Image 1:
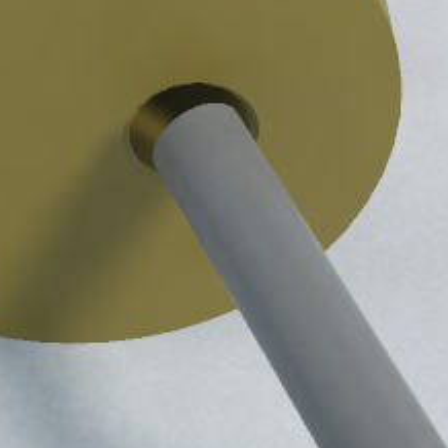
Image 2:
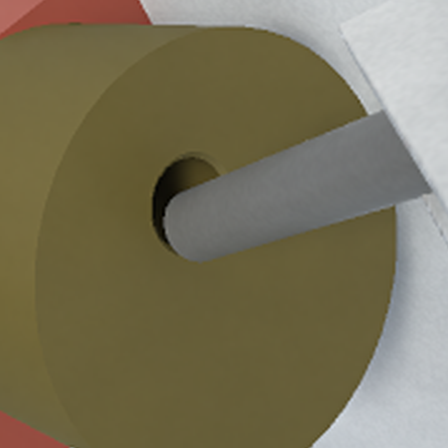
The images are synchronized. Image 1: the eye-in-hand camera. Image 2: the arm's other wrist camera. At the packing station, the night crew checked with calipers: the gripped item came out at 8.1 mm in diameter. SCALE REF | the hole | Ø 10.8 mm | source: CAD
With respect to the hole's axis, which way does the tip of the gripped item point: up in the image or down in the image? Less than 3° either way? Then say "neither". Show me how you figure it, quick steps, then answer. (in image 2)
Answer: Tip at (196, 225)
30 mm back along its center line: (350, 171)
If it were straight, that would be at (402, 272)
The difference has a component of 87.0 px up in the image
At about 10.91 px/mm, that's 87.0 / 10.91 = 8.0 mm
Its rear end leans asin(8.0 / 30) = 15° that way, so its tip points down in the image
So: down

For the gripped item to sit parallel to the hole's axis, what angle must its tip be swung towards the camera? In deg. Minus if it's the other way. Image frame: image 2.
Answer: 14

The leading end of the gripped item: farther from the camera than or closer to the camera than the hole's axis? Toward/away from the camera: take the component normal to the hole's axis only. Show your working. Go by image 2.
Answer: Image 2: tip at (196, 225), hole at (193, 204)
Image 1: tip at (196, 140), hole at (189, 136)
Let g be the gap along the axis, d the offset away from image 2's camera, and s the offset downward in image 2
s ≈ 2.2 mm
In image 2 it looks 0.8 mm out along the axis: 0.64 g + 0.77 d - 0.01 s = 0.8
In image 1 it looks 0.5 mm across the axis (right is positive): -0.86 d - 0.51 s = 0.5
Solving: g = 3.6 mm, d = -1.9 mm
So: closer

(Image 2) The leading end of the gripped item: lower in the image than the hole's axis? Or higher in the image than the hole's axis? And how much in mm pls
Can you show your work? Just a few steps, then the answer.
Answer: Tip at (196, 225), hole at (193, 204)
Gap along the axis ≈ 3.6 mm
Pushed straight in, it lands at (176, 221)
Its miss has a component of 19.7 px down in the image
Scale that way ≈ 8.77 px/mm
Offset = 19.7 / 8.77 = 2.2 mm
So: lower, 2.2 mm

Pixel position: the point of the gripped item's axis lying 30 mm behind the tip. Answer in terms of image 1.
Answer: (360, 412)

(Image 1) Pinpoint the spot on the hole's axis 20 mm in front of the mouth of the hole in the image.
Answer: (208, 308)

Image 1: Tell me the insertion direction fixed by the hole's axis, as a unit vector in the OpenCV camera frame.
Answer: [0.00, -0.83, 0.55]

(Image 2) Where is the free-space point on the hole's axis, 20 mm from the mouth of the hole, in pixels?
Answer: (316, 229)

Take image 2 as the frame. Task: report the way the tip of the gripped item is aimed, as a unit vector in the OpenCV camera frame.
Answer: [-0.36, 0.32, 0.88]

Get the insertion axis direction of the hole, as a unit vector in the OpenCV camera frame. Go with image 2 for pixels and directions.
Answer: [-0.53, 0.00, 0.85]

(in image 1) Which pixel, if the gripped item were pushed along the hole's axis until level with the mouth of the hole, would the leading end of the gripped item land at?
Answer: (193, 111)

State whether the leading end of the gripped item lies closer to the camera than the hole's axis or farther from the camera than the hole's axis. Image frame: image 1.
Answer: closer

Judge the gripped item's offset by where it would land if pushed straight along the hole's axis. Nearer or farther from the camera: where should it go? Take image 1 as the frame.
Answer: farther
